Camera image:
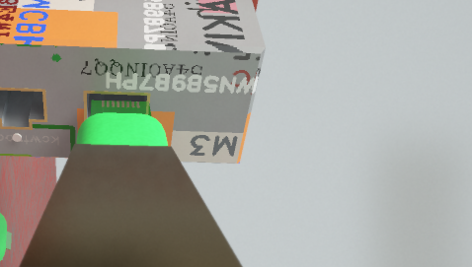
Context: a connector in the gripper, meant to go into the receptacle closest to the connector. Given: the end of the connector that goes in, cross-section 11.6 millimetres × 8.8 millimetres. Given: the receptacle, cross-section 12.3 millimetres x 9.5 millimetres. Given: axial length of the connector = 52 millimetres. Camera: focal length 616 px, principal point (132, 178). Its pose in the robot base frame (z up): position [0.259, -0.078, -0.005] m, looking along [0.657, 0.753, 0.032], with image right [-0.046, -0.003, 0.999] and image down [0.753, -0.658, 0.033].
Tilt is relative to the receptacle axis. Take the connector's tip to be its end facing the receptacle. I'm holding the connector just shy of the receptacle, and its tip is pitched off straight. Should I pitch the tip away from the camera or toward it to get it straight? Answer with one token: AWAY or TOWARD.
TOWARD
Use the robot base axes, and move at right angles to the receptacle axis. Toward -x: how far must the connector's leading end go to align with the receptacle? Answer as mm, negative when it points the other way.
0.2
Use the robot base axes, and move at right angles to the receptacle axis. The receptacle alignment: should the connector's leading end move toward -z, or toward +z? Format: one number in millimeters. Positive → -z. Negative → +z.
0.7
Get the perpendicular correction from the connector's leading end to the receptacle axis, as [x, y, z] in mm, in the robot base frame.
[-0.2, 0.0, -0.7]
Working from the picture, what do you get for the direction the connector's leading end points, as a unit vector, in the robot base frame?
[0.25, 0.97, -0.02]
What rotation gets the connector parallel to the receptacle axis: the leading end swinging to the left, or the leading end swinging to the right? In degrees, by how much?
1° right
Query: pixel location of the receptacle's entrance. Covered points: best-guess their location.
(116, 108)
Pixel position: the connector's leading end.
(119, 115)
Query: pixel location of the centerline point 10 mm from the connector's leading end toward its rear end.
(120, 134)
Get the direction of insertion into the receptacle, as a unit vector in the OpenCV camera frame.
[0.00, -0.69, 0.72]
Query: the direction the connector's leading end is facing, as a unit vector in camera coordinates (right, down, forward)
[-0.04, -0.45, 0.89]
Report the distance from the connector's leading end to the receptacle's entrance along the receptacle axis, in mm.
2.1
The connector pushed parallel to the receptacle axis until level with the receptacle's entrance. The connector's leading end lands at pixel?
(120, 109)
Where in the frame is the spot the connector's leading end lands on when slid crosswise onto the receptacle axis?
(116, 114)
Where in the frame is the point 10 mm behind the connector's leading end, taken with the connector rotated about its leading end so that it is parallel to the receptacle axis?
(119, 147)
